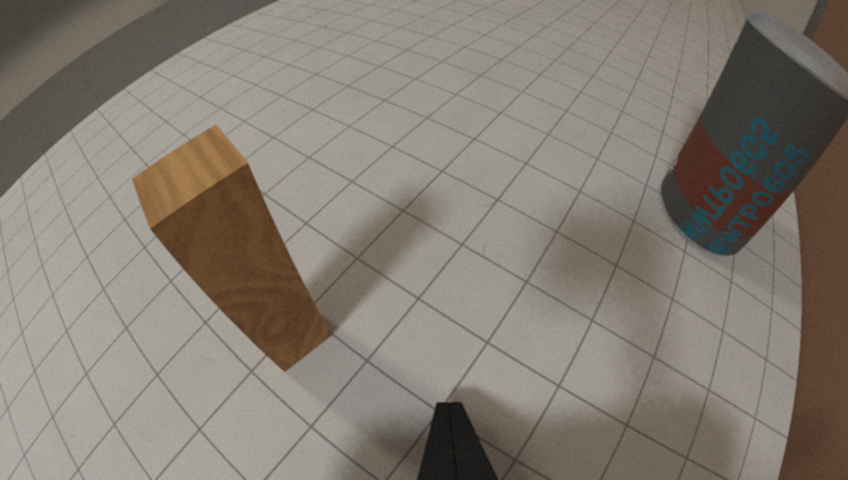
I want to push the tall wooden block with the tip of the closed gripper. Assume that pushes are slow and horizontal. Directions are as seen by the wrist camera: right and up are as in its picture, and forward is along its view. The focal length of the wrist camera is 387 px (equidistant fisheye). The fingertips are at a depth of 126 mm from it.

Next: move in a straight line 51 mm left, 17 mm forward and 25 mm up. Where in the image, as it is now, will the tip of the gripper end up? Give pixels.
(315, 325)

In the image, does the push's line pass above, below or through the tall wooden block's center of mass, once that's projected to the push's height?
Above it

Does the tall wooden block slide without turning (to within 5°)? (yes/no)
no

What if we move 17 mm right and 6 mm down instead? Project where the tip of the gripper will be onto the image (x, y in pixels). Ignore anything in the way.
(495, 420)
